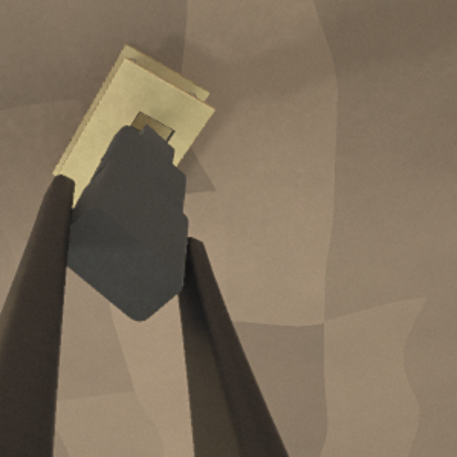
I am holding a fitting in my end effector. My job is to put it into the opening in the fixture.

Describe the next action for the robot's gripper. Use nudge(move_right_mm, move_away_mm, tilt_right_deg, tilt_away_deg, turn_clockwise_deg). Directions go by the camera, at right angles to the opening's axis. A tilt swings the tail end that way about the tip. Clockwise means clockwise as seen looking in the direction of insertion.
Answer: nudge(-0.9, -1.3, 7, 6, -11)
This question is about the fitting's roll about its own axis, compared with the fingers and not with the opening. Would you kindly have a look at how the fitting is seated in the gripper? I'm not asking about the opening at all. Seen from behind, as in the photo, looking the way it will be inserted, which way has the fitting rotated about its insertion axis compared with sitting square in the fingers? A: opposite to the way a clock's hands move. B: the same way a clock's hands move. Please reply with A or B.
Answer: B
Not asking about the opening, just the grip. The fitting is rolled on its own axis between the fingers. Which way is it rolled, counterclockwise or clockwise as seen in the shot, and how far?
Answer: Clockwise, 12°
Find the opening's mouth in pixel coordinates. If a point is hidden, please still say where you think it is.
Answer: (152, 129)
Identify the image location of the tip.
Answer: (155, 142)
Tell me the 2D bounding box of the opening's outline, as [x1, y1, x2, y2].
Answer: [130, 112, 173, 146]
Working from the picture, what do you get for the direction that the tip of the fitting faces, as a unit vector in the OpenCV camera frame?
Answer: [0.14, -0.41, 0.90]
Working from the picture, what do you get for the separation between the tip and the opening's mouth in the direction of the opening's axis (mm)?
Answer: 9.1
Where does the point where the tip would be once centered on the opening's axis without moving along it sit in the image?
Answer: (152, 139)
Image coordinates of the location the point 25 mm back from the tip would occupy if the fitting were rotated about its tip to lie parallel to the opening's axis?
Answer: (157, 172)
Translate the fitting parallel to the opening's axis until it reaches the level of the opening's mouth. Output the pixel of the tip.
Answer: (154, 132)
